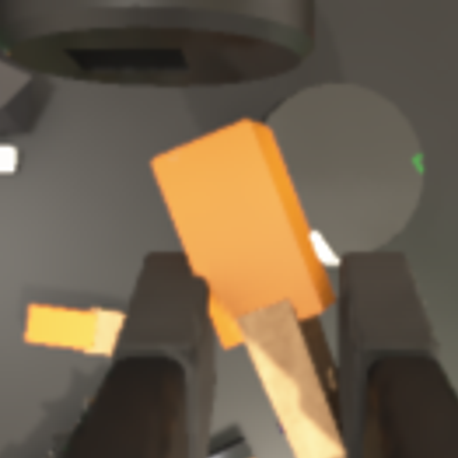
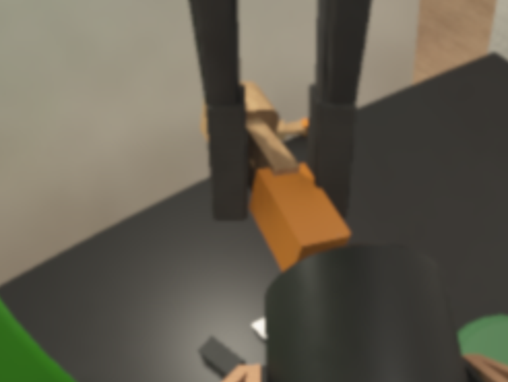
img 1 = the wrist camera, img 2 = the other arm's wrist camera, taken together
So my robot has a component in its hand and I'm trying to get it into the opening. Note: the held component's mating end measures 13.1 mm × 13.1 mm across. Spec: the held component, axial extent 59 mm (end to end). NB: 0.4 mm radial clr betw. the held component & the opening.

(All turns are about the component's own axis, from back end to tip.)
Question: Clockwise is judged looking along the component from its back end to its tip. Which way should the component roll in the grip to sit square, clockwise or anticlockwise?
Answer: Clockwise

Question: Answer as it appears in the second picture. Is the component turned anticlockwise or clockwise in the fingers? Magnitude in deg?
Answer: 11° clockwise
